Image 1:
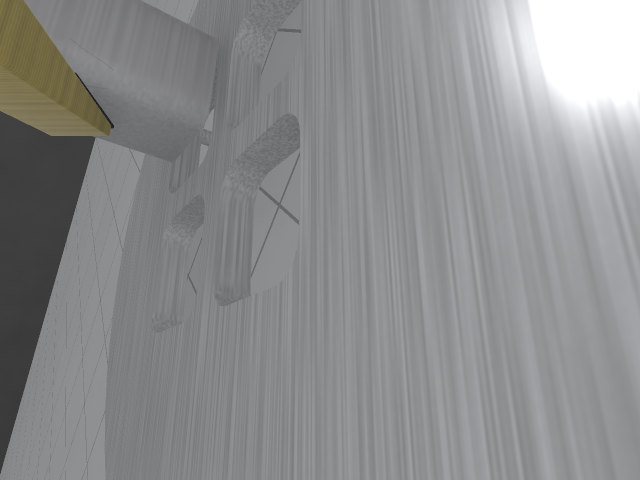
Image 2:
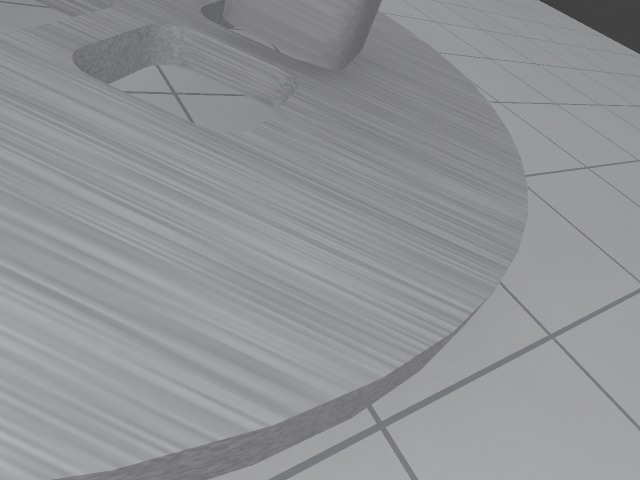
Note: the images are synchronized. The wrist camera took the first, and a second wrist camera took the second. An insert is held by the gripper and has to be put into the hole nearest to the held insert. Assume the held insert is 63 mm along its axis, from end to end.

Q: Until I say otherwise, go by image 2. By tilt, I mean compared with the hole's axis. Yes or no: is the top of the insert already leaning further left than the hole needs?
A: no
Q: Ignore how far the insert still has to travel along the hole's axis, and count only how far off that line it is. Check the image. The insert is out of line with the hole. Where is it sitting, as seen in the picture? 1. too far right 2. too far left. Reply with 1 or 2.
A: 1
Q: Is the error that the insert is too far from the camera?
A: No
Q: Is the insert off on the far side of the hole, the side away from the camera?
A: No
